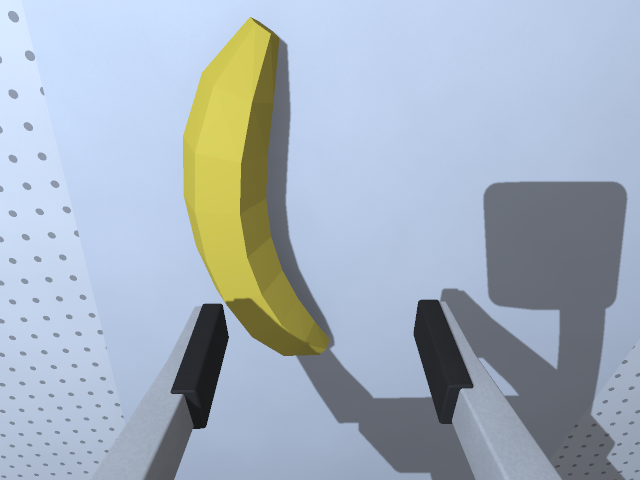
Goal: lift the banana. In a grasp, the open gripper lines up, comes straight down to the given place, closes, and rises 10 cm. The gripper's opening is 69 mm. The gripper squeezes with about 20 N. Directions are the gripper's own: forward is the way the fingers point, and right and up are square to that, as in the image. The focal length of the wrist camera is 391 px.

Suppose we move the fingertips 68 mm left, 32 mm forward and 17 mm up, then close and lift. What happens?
A finger hits the banana on the way in.

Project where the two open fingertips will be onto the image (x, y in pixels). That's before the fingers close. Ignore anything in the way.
(70, 240) and (238, 237)

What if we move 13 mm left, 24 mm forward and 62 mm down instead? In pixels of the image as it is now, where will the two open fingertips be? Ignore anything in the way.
(227, 379) and (365, 377)

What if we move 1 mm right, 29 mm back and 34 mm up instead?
(190, 301) and (458, 296)

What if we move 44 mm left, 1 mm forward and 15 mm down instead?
(118, 350) and (296, 346)

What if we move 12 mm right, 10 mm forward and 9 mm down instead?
(263, 319) and (436, 316)

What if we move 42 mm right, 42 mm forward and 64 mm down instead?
(336, 354) and (463, 351)

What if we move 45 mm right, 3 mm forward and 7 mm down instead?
(349, 325) and (530, 322)
